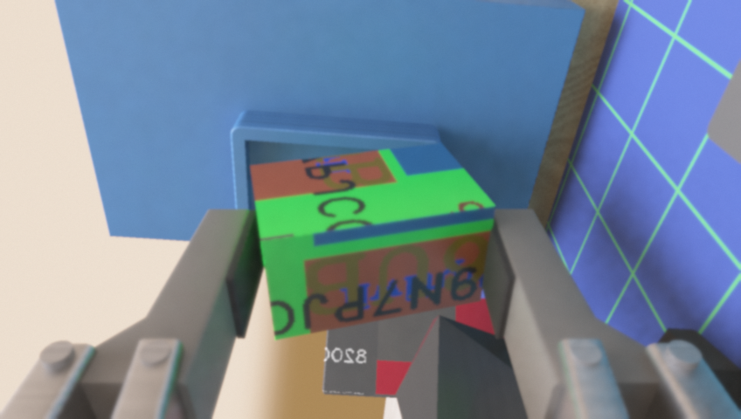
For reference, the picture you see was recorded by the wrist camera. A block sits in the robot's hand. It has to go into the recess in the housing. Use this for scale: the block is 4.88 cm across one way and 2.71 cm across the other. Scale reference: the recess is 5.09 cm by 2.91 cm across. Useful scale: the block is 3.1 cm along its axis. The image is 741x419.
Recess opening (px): (334, 191)
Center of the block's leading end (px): (350, 199)
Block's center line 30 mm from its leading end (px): (381, 270)
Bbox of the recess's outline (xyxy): [244, 139, 428, 237]
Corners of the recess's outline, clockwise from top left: (244, 139), (428, 153), (415, 237), (249, 226)
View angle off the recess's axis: 31°
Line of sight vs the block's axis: 34°
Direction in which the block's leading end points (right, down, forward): [-0.25, -0.53, 0.81]
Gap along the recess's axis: 1.34 cm
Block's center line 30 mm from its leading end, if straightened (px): (346, 272)
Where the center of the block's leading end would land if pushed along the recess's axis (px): (352, 174)
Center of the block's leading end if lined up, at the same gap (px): (332, 217)
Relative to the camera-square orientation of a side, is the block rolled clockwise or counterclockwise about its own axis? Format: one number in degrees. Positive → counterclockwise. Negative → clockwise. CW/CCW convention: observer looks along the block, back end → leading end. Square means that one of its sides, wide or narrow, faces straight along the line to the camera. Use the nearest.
-19
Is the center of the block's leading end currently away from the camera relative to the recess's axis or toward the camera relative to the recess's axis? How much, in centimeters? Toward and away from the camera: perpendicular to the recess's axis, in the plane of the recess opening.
Toward, 0.61 cm
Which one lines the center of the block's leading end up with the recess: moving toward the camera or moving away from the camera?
Away
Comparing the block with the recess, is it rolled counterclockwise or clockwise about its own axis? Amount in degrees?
Counterclockwise, 5°
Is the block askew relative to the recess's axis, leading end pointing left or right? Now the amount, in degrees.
Left, 15°
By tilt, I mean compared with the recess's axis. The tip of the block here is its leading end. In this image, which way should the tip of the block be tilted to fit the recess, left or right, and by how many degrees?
Right, 15 degrees
